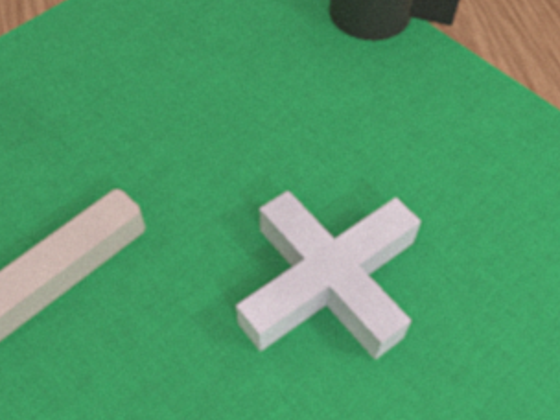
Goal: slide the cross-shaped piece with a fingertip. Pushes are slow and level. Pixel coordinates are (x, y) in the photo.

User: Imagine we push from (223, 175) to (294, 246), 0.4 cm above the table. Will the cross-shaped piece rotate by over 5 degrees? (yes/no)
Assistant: no
